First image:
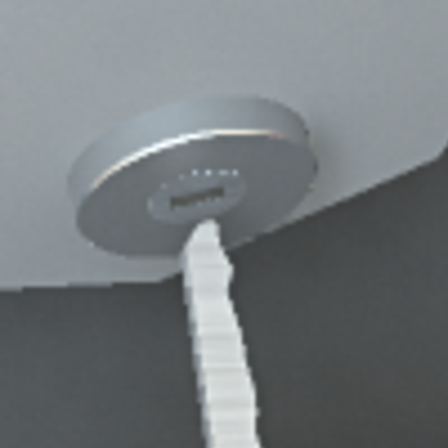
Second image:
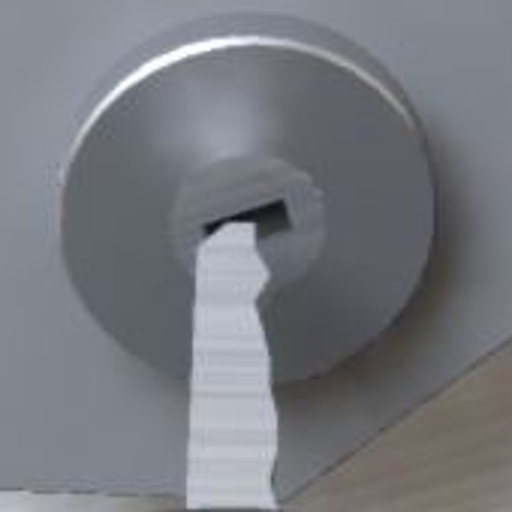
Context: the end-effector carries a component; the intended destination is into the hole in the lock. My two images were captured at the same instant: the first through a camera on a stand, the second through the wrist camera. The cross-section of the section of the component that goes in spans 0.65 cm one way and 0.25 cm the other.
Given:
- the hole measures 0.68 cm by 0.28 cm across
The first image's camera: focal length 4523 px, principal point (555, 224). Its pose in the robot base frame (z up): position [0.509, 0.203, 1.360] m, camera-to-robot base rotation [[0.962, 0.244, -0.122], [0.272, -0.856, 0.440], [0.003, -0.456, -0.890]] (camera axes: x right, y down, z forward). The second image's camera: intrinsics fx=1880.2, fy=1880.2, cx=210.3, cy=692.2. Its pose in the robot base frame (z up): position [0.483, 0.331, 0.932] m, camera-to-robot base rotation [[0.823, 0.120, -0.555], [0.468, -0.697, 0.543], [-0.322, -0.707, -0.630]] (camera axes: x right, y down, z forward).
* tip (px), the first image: (205, 226)
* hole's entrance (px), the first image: (197, 197)
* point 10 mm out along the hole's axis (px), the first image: (215, 266)
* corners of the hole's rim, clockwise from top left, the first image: (169, 198), (223, 185), (225, 195), (171, 208)
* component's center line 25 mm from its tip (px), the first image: (232, 420)
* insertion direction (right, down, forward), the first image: [-0.26, -0.86, 0.44]
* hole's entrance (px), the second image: (247, 226)
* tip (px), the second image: (240, 235)
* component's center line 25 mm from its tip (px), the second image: (235, 468)
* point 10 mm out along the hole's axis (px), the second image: (252, 288)
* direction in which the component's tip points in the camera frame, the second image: [0.02, -0.80, 0.61]
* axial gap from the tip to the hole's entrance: 0.005 m
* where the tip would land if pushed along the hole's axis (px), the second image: (238, 204)
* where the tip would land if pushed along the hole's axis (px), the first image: (195, 189)

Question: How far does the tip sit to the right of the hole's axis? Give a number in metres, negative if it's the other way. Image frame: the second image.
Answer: -0.001

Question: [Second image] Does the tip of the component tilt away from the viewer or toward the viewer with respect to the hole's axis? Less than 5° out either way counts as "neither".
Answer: toward

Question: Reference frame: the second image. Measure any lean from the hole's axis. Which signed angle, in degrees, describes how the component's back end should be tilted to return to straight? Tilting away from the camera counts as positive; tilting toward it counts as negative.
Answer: -11°

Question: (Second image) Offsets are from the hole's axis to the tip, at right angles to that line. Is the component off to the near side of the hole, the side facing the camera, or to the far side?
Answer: near

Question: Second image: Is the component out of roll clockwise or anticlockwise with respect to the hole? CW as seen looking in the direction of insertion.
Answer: clockwise

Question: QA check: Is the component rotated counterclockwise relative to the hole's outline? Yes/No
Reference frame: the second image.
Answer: No

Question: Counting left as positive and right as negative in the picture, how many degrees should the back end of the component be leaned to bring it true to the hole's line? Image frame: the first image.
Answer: -7°

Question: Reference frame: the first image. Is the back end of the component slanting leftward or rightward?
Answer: It slants leftward.
